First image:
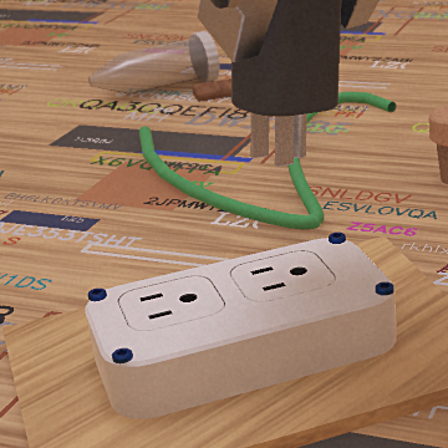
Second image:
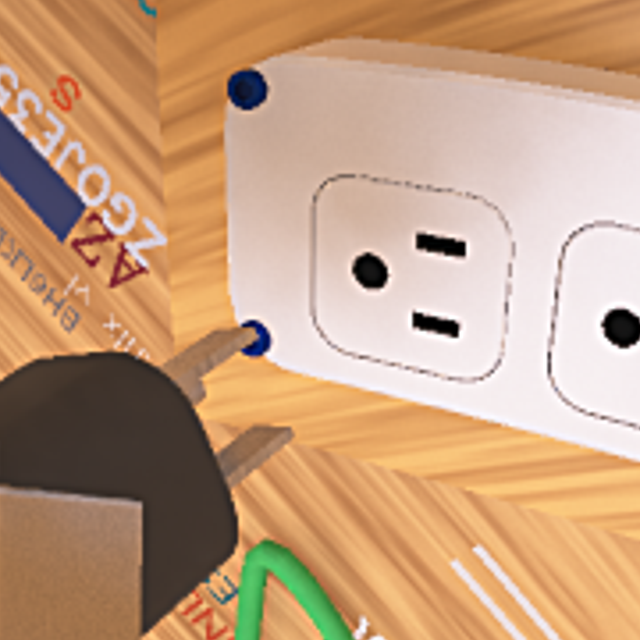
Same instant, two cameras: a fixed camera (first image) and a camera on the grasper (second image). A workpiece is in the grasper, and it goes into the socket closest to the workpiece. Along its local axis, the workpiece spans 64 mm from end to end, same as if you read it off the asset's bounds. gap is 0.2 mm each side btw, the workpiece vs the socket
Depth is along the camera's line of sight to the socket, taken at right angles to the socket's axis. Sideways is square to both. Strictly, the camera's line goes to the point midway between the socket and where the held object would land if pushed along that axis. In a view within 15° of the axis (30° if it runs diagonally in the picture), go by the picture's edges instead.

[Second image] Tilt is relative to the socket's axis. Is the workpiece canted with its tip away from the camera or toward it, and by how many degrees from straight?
Tip toward the camera, 10°
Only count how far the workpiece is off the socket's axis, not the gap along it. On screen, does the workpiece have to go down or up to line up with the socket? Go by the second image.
Down
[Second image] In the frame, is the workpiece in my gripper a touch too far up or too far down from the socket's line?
up
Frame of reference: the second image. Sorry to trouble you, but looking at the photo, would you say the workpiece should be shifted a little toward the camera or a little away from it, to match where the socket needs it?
toward
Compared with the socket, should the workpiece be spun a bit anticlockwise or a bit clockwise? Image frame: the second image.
clockwise
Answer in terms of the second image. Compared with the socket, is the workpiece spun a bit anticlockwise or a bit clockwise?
anticlockwise
